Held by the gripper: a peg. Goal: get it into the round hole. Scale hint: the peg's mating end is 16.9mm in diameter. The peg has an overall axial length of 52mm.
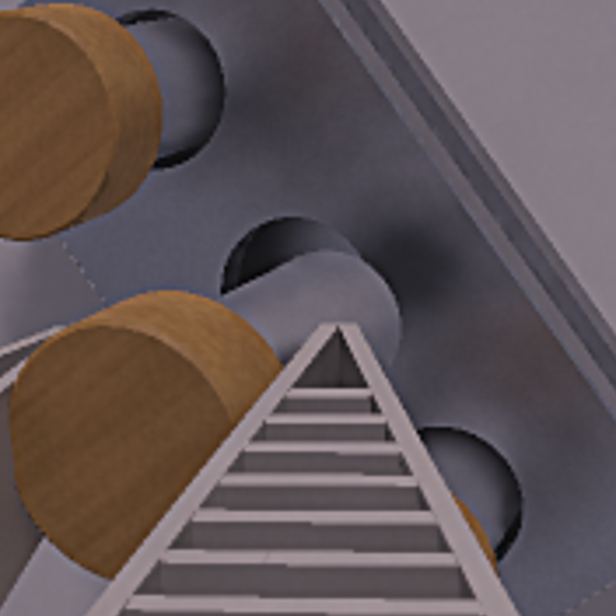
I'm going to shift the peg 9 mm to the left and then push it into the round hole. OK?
Not yet. Swing the peg's tail end 3.2° to the right, pivoting on its tip. Then make that move, and push it straight in.
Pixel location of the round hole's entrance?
(296, 297)
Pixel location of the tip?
(331, 323)
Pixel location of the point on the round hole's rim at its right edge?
(373, 298)
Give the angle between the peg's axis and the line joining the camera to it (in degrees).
24.9°
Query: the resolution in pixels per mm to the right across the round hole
7.6
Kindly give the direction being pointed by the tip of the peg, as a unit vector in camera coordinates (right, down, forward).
[0.18, -0.27, 0.95]
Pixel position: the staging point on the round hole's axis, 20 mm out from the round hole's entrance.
(239, 334)
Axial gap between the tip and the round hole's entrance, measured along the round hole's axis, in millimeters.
15 mm
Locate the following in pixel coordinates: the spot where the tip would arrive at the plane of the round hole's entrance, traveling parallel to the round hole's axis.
(368, 295)
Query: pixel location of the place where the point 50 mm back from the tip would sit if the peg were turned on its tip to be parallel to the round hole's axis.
(160, 452)
